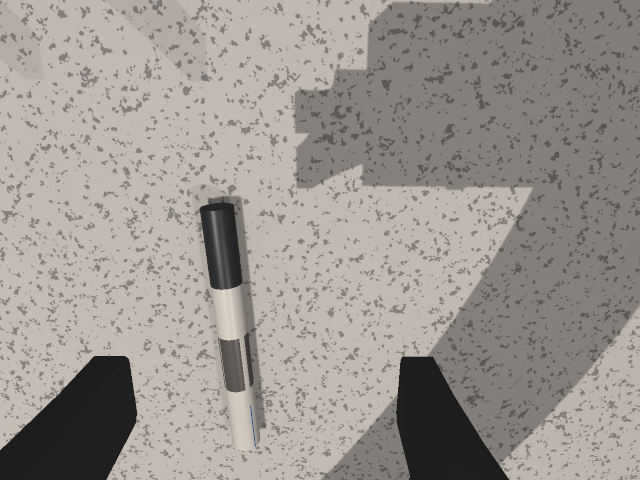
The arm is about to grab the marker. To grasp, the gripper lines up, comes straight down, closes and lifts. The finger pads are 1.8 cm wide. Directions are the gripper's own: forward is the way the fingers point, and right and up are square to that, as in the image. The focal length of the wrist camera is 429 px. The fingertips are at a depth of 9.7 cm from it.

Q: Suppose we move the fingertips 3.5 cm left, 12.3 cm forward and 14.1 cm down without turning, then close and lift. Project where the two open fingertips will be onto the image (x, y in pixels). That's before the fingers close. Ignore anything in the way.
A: [185, 453] and [285, 453]

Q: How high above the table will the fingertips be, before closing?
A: 0.4 cm

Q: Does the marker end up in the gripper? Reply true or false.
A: false
